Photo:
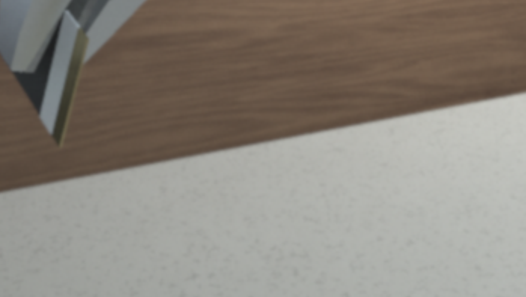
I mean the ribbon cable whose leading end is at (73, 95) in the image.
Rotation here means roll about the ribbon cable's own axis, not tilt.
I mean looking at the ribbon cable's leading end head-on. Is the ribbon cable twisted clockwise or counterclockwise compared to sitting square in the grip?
counterclockwise
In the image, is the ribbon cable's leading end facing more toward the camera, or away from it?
toward
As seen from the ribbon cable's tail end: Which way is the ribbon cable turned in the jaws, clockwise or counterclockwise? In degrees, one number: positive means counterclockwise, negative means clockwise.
-14
